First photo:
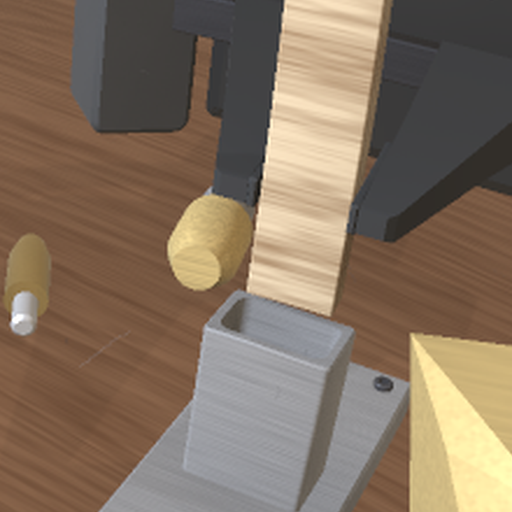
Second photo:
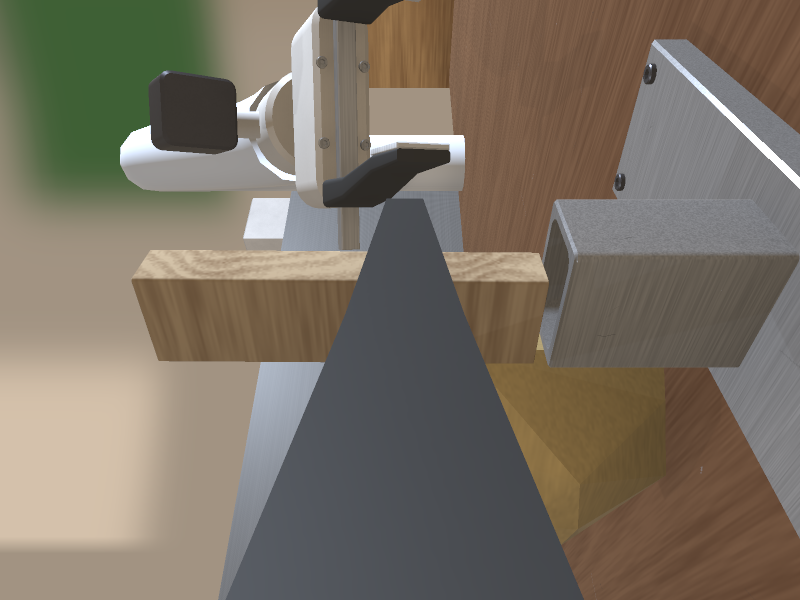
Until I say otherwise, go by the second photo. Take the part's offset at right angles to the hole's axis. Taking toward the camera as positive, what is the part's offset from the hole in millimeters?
4.8 mm
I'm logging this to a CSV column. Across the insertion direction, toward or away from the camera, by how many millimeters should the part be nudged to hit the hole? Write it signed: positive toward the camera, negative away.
-4.8
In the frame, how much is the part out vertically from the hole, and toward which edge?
3.7 mm, toward the bottom edge
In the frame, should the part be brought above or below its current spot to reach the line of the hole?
Above
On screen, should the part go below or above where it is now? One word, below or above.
above
